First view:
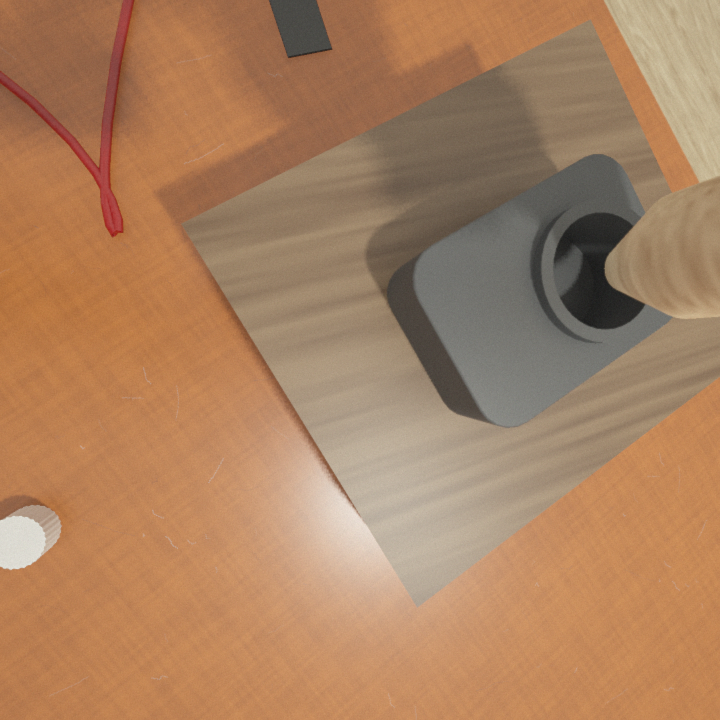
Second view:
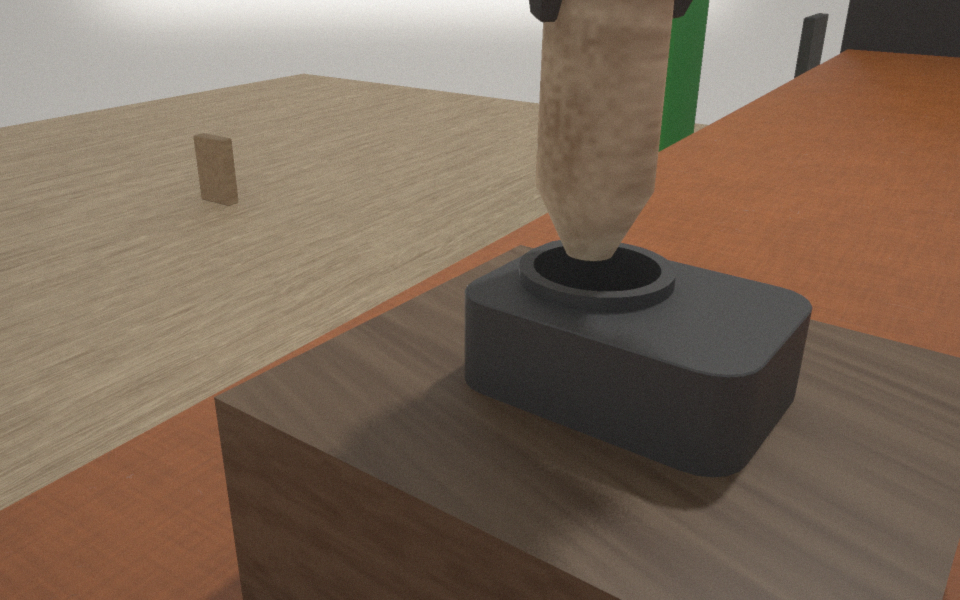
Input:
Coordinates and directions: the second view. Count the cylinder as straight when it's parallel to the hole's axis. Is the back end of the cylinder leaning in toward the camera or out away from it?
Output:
away
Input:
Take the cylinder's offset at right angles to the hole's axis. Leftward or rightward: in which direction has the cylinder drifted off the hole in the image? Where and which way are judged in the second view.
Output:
Leftward
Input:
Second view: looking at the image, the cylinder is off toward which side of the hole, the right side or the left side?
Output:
the left side
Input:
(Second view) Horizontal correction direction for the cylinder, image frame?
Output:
right
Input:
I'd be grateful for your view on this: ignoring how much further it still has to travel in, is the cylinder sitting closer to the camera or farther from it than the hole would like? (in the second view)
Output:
farther
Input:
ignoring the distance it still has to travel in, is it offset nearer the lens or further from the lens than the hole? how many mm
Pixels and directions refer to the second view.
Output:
further from the lens, 3.2 mm
